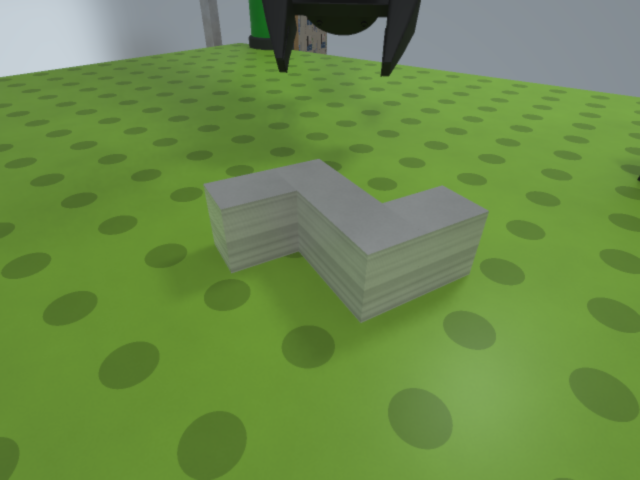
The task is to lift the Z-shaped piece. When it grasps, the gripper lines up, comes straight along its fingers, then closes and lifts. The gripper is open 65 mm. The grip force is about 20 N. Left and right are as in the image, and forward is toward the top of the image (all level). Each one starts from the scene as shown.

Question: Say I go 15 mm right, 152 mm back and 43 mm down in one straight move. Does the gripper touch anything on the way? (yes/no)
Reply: yes

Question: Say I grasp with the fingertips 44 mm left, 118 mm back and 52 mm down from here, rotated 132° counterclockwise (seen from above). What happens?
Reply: It's held firmly, and lifts cleanly.

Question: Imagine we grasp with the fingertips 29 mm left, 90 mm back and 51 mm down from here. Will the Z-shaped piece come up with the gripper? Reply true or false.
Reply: false

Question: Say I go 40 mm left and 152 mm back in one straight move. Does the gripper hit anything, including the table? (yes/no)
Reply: no

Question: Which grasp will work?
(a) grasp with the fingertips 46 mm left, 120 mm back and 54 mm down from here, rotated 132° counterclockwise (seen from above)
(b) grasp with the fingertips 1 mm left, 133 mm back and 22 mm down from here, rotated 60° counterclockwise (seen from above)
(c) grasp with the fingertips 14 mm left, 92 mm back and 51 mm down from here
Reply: (a)

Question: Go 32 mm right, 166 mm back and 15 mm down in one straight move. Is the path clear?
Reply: Yes.

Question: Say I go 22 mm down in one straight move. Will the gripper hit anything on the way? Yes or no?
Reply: No

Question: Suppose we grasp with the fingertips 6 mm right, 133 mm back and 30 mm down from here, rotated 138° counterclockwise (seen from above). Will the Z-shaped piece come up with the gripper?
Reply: No

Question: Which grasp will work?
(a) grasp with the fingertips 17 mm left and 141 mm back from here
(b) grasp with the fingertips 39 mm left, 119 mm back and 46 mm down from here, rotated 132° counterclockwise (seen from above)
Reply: (b)
